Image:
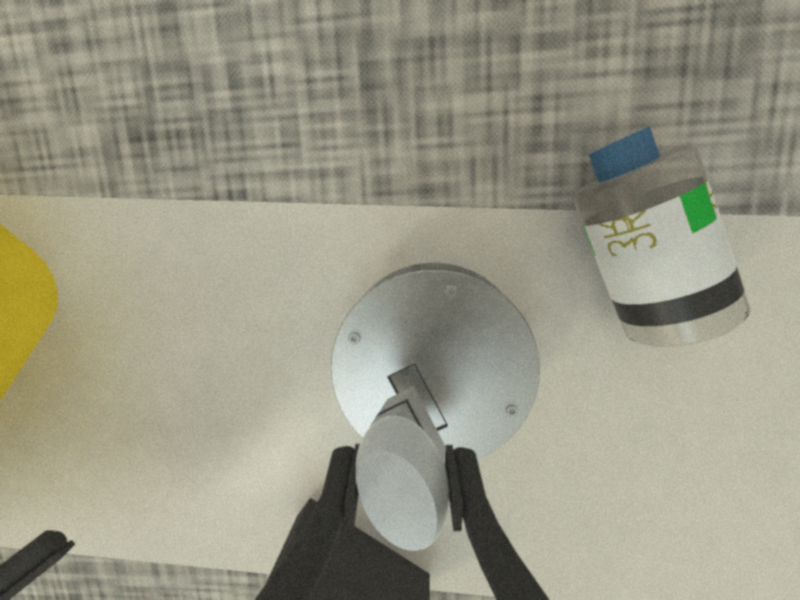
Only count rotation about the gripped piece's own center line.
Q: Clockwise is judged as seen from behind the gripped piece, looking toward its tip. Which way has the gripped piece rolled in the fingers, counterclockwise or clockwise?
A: counterclockwise
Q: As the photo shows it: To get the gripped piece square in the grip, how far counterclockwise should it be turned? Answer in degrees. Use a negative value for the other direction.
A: -29
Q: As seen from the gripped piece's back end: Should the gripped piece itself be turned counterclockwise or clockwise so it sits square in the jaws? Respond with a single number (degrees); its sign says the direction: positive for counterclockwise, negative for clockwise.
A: -29
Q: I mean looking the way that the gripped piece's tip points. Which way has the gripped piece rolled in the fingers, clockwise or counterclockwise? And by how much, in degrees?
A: 29° counterclockwise
